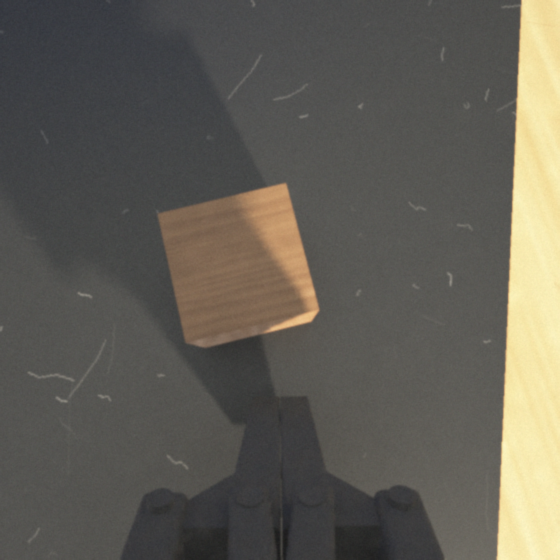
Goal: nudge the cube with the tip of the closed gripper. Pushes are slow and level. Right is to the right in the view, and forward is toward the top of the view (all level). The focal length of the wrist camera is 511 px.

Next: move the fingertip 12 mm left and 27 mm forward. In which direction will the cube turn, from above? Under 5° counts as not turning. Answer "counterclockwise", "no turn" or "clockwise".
clockwise

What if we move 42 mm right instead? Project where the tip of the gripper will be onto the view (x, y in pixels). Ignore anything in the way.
(450, 436)

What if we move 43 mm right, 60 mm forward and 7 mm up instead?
(450, 194)

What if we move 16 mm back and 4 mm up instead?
(280, 509)
